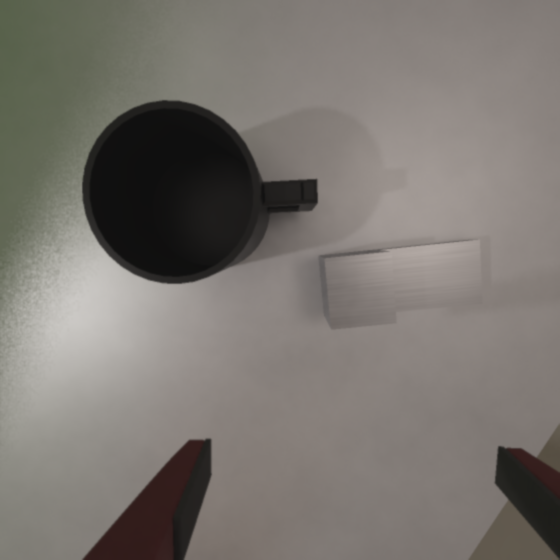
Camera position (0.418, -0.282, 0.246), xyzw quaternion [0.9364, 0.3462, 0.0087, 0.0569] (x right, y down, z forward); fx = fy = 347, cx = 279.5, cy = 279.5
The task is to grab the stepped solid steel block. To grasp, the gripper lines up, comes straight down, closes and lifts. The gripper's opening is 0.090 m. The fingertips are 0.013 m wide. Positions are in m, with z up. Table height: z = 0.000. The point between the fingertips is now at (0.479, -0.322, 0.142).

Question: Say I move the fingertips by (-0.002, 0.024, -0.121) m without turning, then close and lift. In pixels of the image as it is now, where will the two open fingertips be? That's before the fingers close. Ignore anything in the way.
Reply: (272, 316) and (409, 319)

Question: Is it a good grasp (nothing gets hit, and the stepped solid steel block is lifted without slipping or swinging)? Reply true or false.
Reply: true

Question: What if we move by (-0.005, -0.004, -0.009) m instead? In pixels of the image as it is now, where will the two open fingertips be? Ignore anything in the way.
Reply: (199, 441) and (462, 448)

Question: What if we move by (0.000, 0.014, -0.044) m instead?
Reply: (253, 372) and (459, 377)

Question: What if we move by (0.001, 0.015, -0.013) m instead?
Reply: (248, 407) and (506, 413)
